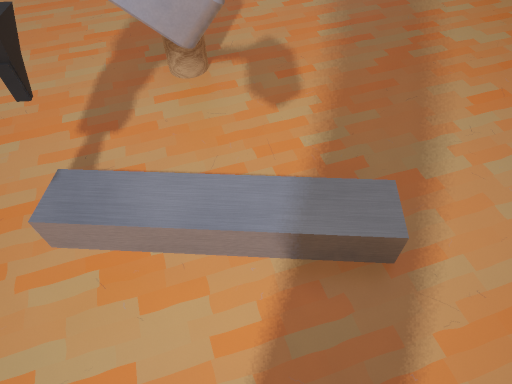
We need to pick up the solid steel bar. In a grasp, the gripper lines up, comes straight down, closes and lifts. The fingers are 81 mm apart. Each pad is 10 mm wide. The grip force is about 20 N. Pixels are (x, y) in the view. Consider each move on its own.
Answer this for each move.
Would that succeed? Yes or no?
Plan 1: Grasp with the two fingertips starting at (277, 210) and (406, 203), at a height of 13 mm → No
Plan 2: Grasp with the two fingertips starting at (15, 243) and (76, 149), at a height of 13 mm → No
